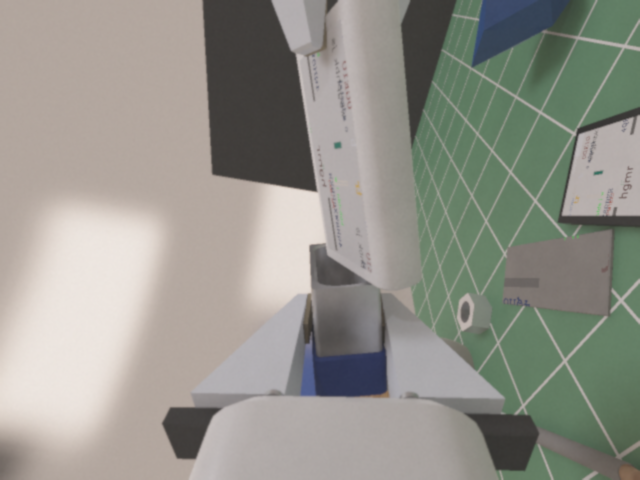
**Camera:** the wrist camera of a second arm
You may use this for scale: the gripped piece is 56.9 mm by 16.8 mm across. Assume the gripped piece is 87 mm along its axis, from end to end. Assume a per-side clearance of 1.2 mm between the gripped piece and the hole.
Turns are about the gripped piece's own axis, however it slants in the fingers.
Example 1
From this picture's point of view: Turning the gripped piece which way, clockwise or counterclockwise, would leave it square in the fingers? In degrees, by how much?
counterclockwise, 19 degrees
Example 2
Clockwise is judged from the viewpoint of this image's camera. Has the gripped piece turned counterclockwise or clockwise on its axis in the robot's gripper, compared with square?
clockwise
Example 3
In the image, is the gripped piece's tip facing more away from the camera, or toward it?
away
